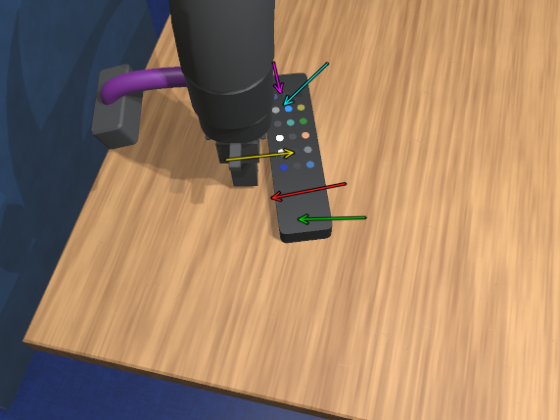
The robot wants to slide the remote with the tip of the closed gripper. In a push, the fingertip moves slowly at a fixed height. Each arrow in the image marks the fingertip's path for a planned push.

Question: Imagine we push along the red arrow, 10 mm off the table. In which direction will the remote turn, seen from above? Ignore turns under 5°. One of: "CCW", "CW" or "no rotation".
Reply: CW
